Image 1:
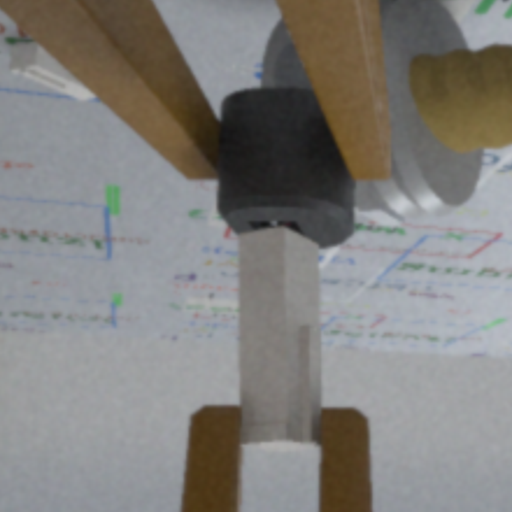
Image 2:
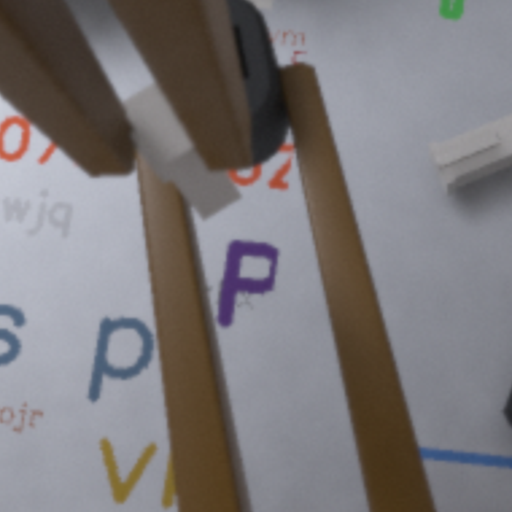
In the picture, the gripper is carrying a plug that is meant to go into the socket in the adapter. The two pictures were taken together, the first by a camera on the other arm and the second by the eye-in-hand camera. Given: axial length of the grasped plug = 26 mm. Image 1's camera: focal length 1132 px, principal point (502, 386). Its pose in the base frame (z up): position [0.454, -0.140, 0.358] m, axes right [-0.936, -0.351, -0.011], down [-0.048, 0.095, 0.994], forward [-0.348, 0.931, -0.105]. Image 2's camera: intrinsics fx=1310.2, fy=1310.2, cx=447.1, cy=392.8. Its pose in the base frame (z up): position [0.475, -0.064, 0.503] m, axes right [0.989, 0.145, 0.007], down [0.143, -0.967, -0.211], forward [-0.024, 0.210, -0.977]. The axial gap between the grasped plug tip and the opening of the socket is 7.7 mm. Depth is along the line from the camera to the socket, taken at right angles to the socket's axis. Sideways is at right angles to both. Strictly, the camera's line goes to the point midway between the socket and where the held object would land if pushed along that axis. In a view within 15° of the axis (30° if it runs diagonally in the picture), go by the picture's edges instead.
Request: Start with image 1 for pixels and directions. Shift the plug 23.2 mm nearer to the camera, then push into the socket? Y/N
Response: No. That move goes the wrong way. Tilt the plug's back end 2° to the left, pivoting on its tip. Twist it 20° clockwise, as seen from its back end. Move the plug 23.2 mm further from the camera. Then slide it straight in.

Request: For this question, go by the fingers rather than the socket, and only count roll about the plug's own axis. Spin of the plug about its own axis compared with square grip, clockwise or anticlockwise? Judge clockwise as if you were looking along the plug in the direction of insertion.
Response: anticlockwise

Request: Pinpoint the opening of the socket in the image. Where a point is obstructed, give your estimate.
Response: (277, 230)

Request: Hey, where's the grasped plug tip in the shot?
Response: (279, 237)

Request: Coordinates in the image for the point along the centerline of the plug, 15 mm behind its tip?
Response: (280, 355)

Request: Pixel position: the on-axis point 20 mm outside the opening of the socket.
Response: (273, 365)

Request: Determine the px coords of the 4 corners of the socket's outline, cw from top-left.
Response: (247, 221), (296, 221), (307, 239), (260, 239)

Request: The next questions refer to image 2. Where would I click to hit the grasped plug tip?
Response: (208, 185)

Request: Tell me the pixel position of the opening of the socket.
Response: (221, 55)

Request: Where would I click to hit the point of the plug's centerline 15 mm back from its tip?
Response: (184, 151)

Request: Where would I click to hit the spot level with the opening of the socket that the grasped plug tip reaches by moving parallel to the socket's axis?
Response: (217, 202)

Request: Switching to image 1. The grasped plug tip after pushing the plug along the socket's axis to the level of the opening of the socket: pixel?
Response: (281, 178)

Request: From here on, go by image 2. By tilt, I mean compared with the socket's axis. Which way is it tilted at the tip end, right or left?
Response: right

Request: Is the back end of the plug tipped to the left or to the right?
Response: left
